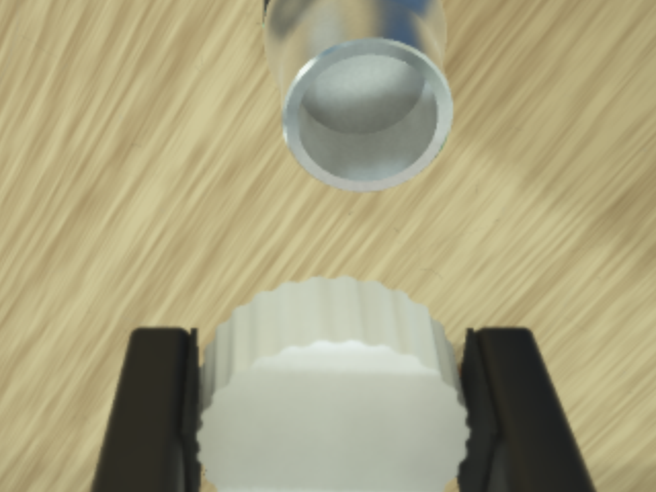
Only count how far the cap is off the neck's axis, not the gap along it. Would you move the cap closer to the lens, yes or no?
Yes

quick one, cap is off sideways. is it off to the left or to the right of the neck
to the left

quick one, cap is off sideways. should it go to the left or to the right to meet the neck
to the right

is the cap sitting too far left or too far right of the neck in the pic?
too far left
